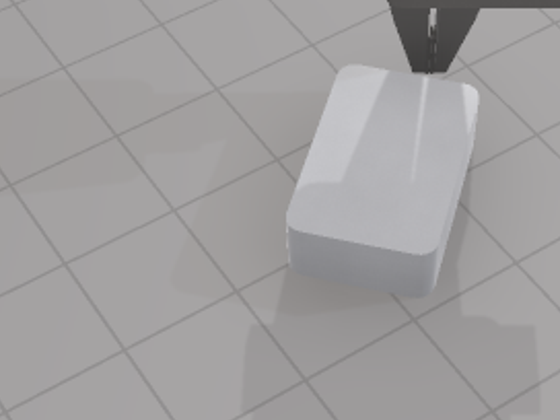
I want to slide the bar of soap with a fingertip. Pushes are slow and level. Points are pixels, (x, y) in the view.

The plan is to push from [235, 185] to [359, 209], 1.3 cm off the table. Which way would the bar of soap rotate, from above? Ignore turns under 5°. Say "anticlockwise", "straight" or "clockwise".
anticlockwise
